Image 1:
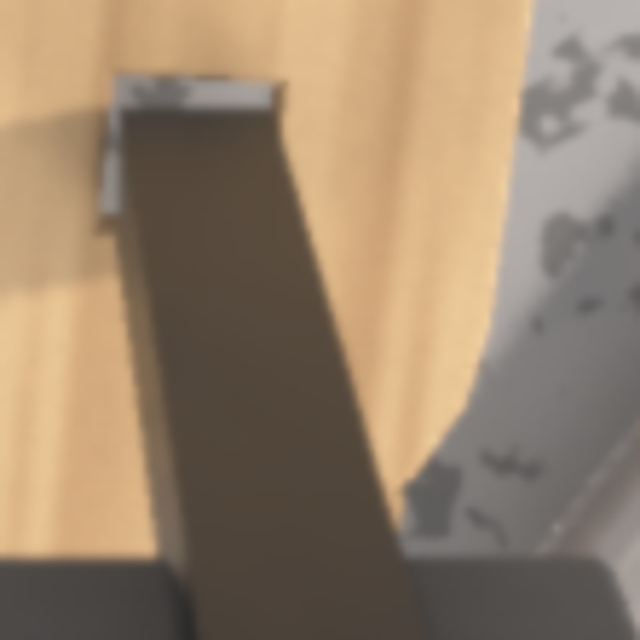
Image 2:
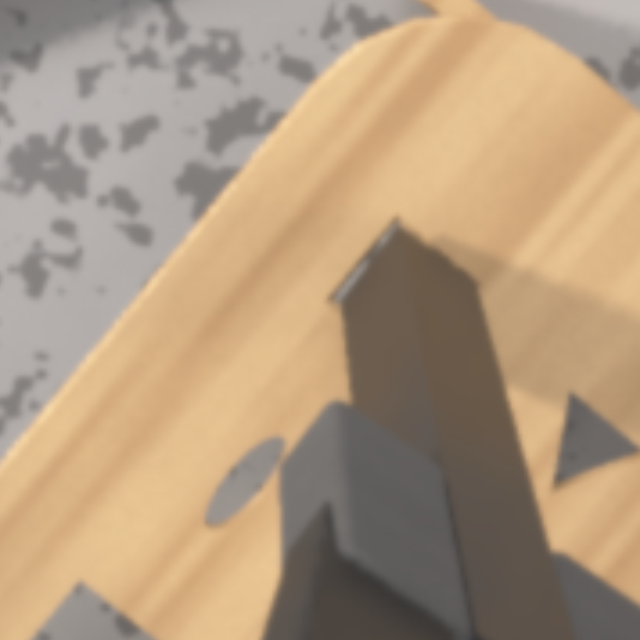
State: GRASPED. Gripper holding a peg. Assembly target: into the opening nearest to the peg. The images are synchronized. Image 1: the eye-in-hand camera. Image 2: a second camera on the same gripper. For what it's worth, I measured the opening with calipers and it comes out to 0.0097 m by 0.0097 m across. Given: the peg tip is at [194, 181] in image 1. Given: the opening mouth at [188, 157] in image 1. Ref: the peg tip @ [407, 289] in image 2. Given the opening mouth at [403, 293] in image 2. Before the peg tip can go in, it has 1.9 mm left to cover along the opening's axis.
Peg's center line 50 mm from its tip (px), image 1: [260, 497]
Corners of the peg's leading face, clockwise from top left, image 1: [118, 106], [273, 106], [270, 255], [116, 255]
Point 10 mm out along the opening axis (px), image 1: [201, 230]
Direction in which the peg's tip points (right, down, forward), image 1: [0.00, -0.22, 0.97]
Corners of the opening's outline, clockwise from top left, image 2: [397, 222], [474, 286], [409, 363], [332, 300]
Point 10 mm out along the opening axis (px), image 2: [416, 314]
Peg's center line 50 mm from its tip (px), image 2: [446, 494]
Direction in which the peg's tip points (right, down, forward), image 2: [0.00, -0.22, 0.97]
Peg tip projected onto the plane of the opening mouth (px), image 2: [405, 286]
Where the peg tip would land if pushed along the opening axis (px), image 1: [192, 168]
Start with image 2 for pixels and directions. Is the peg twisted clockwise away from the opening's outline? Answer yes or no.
No
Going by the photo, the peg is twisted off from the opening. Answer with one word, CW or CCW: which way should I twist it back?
CW
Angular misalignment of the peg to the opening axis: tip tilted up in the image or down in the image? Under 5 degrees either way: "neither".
Up
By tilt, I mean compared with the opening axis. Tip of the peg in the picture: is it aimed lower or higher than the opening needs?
higher
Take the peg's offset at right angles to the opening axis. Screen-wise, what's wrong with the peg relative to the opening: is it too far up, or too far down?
It's too far up on the screen.
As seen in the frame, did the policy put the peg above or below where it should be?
Above
